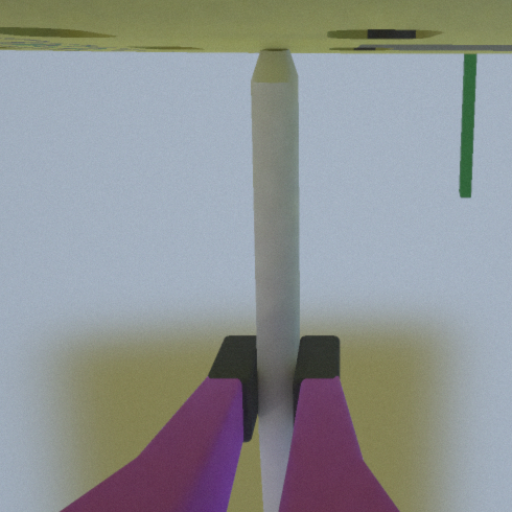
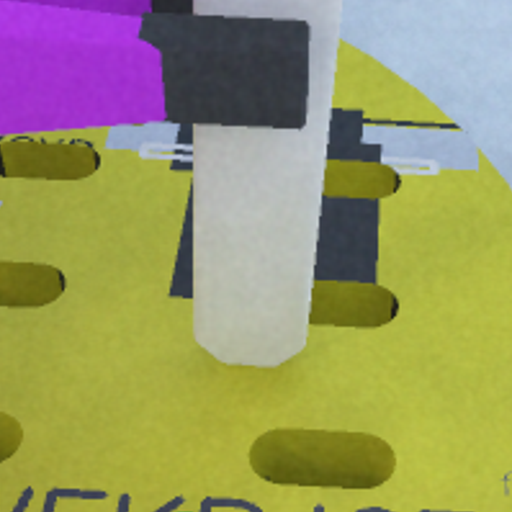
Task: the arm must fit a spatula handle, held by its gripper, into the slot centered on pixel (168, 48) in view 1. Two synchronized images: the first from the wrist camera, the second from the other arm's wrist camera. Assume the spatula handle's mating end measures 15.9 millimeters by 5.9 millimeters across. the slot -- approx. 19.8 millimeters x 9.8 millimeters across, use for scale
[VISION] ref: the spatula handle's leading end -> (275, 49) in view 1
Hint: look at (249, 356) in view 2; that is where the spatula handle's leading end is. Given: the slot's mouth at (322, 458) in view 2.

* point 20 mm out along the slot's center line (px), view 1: (173, 175)
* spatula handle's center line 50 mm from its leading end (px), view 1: (279, 372)
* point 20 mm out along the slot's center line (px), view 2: (326, 354)
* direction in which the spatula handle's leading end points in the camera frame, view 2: [-0.10, 0.63, 0.77]
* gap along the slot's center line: 0.4 mm
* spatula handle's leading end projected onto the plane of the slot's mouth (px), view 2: (249, 358)
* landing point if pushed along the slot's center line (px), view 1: (275, 46)

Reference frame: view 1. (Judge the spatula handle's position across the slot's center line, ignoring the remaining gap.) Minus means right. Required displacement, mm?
15.7 mm

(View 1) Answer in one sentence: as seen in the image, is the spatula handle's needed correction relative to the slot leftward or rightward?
Its needed correction is leftward.

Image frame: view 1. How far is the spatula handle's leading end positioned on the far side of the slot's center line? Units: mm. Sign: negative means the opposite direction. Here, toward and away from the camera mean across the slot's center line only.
-14.0

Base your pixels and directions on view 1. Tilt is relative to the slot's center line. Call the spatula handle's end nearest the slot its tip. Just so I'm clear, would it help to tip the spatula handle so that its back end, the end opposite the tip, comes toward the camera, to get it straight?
Yes

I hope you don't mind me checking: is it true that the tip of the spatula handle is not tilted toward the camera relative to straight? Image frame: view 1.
No

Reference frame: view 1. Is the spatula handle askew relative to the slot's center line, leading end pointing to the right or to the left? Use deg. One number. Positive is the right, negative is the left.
0
